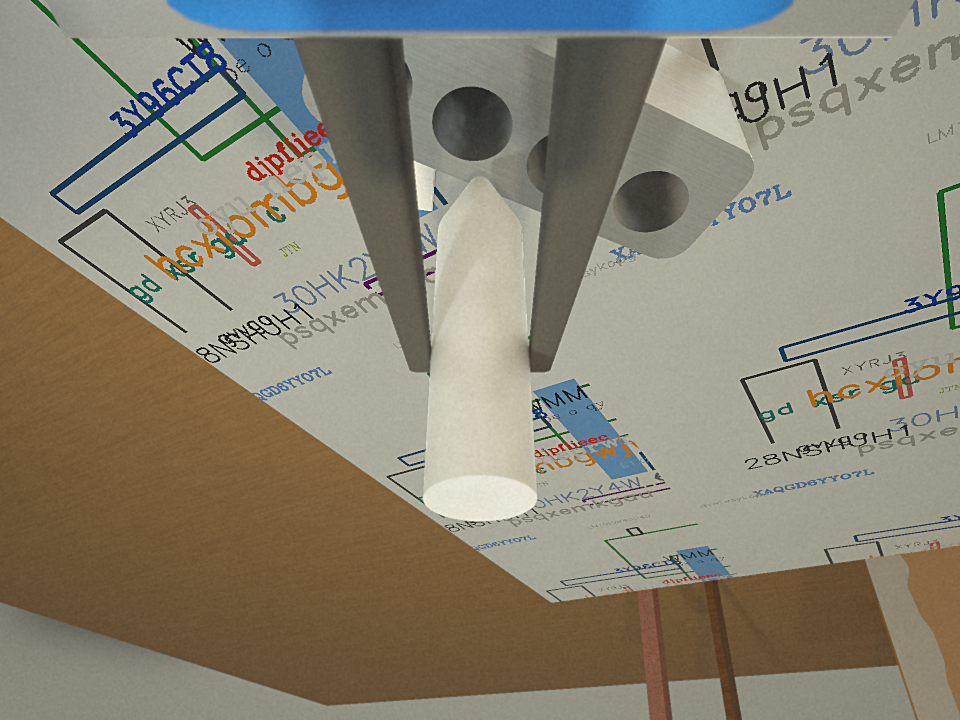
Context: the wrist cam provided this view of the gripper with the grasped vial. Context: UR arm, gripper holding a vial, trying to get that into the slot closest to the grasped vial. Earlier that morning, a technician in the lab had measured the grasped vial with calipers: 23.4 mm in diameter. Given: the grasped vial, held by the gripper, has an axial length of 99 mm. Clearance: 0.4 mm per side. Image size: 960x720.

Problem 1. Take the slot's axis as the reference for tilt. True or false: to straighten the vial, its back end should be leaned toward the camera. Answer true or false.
true

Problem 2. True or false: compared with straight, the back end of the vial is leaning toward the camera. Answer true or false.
false

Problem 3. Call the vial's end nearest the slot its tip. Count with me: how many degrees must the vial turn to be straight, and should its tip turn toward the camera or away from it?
4 degrees, away from the camera.

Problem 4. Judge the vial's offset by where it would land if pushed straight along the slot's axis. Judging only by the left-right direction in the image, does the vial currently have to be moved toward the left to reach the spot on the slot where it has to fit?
Yes

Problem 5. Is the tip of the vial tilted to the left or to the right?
The tip is tilted to the left.

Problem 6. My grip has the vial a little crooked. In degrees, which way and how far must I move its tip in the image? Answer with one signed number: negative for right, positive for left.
-4°

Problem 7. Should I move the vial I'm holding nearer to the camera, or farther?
I should move it nearer.
